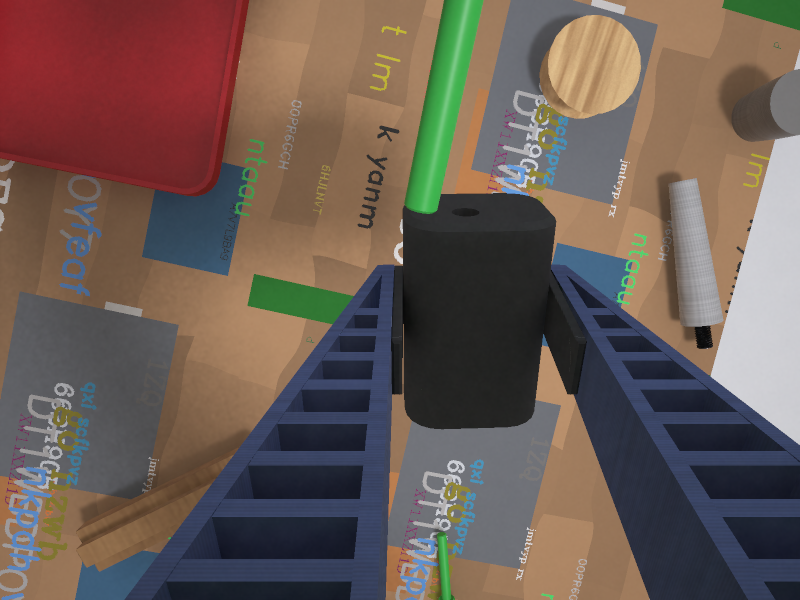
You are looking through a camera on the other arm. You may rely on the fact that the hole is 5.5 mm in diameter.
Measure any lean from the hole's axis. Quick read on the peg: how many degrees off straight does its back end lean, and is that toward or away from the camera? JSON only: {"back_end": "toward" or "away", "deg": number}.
{"back_end": "away", "deg": 2}
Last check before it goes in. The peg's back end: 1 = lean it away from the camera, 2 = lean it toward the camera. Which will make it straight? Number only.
2
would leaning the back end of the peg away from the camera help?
no
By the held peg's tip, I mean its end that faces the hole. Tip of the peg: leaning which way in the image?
Left
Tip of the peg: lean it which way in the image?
Right
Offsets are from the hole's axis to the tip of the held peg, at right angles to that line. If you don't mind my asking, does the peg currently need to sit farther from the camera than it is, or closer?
farther
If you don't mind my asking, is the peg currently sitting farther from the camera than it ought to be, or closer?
closer
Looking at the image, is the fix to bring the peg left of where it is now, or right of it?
The fix is to bring it right.
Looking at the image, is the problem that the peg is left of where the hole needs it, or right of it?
It's left of it.
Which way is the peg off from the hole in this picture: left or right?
left
